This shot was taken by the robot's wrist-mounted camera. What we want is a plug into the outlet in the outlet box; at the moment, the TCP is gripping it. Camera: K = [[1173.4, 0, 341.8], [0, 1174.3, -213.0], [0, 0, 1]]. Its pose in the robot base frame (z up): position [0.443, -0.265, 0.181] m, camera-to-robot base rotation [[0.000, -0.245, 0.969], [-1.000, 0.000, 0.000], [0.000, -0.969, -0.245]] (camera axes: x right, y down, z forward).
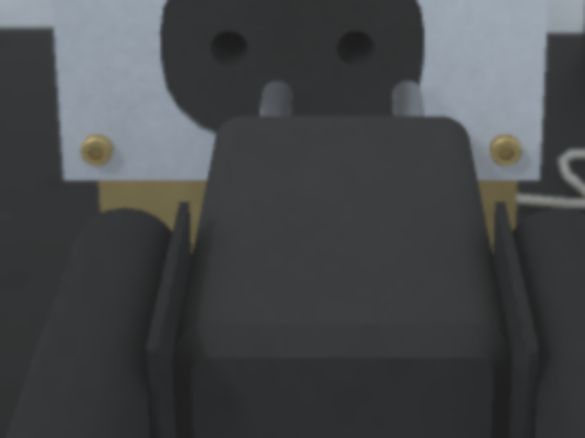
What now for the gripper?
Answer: Move the plug 7.7 mm left and 4.0 mm to the near side. Then slide it straight in.
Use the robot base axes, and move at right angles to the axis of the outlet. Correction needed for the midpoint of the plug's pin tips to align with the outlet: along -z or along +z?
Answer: +z
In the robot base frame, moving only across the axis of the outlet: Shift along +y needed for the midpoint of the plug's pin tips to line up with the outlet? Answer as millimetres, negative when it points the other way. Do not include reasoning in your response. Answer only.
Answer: 7.5
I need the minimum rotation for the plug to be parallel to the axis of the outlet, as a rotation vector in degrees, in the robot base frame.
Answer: [0, 0, 0]
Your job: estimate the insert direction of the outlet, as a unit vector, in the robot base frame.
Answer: [1.00, 0.00, 0.00]
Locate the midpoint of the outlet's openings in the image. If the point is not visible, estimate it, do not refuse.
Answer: (292, 48)
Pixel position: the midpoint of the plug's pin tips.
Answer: (342, 92)
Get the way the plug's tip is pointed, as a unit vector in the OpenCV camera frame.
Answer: [0.00, -0.25, 0.97]
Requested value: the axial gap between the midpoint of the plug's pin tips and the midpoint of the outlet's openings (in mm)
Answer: 5.4
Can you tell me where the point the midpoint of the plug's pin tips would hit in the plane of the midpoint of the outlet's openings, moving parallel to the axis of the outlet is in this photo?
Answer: (342, 74)
